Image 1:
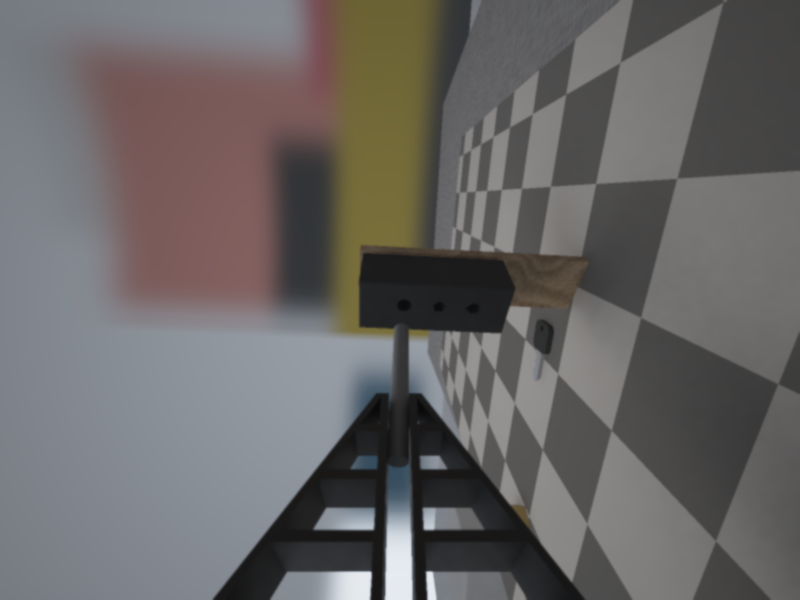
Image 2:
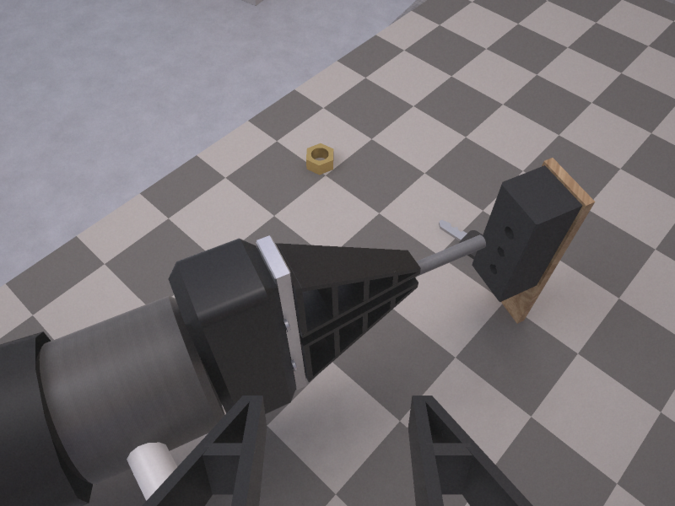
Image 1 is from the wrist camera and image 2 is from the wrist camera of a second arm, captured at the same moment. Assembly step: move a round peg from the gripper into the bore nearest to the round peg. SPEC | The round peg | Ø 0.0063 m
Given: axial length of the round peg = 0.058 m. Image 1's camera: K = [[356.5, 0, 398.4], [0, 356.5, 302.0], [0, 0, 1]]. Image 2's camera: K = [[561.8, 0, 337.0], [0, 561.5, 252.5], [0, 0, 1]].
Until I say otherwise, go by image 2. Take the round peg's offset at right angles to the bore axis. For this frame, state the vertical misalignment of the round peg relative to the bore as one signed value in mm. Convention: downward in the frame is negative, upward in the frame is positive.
+1.4 mm
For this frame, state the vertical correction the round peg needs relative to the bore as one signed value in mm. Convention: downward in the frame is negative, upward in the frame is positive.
-1.4 mm
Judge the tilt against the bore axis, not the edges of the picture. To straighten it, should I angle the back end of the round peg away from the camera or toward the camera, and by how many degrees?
Away from the camera, 2 degrees
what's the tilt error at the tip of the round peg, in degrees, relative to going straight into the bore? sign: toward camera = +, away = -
-2°
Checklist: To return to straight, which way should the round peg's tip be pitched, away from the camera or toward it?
The tip should be pitched 2° toward the camera.
